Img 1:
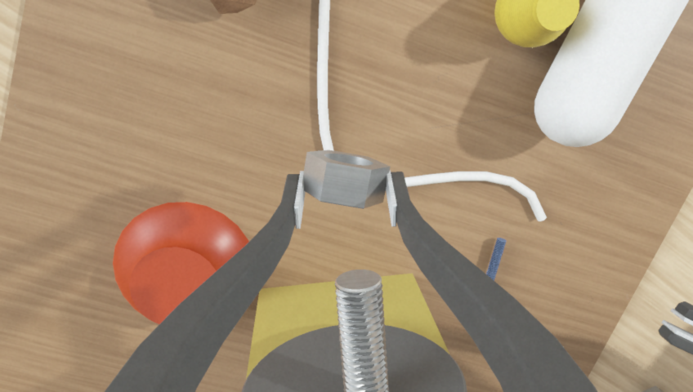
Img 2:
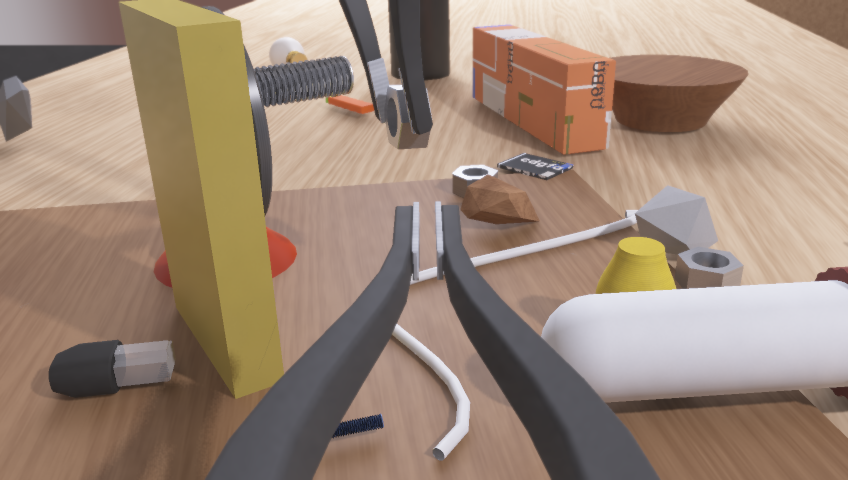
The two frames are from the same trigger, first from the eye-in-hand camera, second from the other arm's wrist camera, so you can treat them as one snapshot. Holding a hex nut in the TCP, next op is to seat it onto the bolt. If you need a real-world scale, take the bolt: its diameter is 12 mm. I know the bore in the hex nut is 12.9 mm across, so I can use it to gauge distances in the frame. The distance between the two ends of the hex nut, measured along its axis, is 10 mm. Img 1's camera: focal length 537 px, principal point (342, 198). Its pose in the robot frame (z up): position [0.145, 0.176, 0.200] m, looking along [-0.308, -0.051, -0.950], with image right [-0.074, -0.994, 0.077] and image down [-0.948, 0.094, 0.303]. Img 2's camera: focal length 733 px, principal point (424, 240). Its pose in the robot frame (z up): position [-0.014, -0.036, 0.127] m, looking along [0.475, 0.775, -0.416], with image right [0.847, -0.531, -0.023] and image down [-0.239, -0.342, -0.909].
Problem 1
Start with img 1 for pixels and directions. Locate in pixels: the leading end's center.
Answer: (342, 196)
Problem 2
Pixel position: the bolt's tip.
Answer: (358, 279)
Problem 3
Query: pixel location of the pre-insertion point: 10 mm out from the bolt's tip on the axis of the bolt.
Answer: (355, 241)
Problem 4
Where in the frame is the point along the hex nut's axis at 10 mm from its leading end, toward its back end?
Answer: (348, 159)
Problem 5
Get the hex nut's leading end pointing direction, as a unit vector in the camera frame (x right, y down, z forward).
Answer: [-0.17, 0.96, 0.24]
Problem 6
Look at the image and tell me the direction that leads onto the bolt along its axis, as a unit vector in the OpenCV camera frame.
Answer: [0.07, 0.95, 0.31]
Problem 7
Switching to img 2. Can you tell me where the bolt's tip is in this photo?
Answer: (345, 74)
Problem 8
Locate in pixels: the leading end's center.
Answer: (392, 117)
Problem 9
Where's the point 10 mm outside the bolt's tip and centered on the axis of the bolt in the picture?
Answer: (374, 70)
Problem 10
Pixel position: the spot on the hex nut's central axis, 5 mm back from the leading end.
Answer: (406, 116)
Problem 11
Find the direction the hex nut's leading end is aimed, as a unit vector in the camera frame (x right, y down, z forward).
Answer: [-0.95, 0.10, -0.29]
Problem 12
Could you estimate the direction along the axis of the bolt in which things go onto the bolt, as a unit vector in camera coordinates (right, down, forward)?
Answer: [-0.85, 0.24, -0.47]
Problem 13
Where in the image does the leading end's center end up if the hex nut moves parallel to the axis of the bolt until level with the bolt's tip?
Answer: (347, 125)
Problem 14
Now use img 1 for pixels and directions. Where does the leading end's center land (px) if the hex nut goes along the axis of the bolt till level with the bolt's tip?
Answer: (346, 253)
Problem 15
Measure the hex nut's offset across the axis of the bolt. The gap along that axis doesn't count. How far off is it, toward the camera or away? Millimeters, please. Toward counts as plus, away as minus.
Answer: -16.3 mm
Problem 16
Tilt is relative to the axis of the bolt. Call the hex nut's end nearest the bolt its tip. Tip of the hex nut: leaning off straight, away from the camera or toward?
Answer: Toward
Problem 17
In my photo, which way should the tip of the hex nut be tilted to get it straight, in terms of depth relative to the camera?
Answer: Away from the camera
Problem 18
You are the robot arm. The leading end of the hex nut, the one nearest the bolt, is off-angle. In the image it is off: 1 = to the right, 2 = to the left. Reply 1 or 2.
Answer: 2
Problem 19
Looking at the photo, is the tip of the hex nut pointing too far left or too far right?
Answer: It's pointing too far left.
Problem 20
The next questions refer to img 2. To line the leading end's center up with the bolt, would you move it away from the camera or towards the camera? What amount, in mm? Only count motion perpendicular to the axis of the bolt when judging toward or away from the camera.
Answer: Towards, 5.7 mm
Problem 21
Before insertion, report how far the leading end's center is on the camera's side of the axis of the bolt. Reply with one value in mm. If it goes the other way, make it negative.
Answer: -5.7
